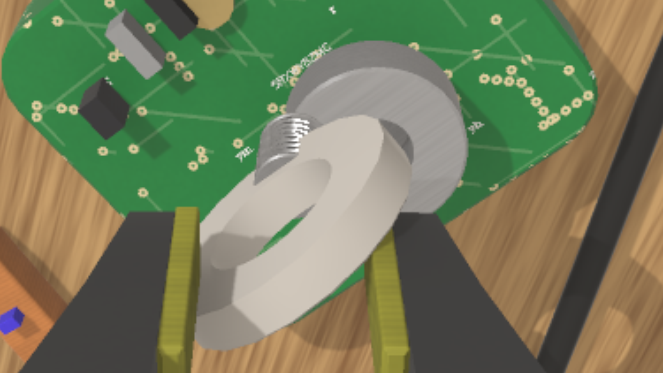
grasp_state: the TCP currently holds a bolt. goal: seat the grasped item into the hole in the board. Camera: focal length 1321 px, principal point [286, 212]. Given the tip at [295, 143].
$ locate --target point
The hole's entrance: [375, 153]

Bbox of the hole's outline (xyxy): [337, 119, 414, 187]
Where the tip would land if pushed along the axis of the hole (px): [296, 114]
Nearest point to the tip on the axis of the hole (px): [378, 183]
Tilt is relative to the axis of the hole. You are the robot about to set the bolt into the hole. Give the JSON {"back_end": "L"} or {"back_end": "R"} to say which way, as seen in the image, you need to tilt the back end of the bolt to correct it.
{"back_end": "R"}
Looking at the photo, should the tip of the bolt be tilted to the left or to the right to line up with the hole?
To the left.
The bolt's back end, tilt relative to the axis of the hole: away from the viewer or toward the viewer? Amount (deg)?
1° toward
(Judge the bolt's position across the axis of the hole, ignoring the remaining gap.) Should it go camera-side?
No.
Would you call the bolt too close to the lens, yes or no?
Yes
